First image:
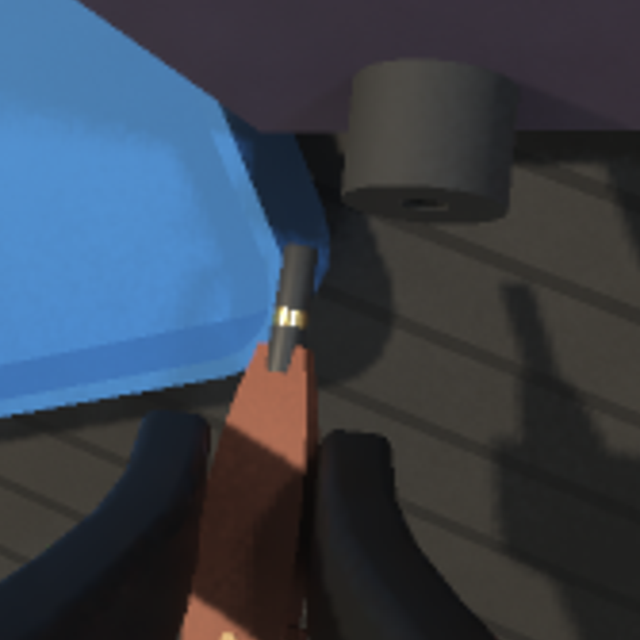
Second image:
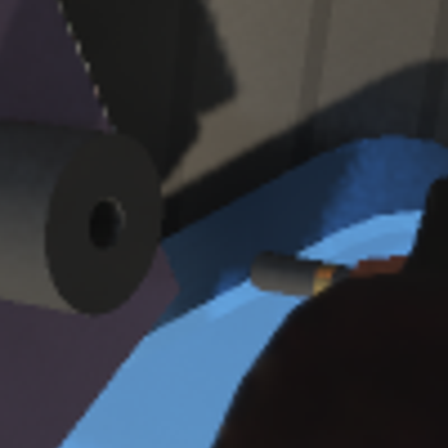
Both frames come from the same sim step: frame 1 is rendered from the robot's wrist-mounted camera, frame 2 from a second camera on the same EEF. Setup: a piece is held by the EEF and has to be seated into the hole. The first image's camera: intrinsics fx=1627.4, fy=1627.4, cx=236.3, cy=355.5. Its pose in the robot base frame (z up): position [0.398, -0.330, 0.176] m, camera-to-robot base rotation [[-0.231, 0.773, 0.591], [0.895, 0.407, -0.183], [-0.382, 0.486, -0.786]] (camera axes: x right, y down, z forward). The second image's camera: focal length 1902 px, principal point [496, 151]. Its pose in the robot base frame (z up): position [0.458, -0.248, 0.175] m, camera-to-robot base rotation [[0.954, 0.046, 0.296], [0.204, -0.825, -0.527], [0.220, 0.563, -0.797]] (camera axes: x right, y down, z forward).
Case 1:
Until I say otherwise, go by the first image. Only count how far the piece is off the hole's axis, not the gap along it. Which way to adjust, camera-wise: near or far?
Near.

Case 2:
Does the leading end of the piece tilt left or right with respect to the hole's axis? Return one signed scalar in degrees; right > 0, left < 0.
3

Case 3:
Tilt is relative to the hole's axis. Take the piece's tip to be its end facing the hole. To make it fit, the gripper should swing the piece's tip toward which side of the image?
Left

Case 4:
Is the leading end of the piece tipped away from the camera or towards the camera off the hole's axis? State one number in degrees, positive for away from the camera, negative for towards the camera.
-4
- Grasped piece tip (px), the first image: [302, 246]
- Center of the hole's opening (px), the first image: [424, 205]
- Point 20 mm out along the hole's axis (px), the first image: [404, 410]
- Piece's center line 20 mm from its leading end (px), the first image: [272, 427]
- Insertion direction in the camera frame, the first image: [0.11, -0.99, 0.12]
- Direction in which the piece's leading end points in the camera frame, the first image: [0.16, -0.99, 0.04]
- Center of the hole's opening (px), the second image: [106, 224]
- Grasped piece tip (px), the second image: [258, 269]
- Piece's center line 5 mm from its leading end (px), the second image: [303, 278]
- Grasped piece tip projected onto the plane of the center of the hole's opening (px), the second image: [247, 267]
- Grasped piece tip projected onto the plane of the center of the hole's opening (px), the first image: [303, 234]
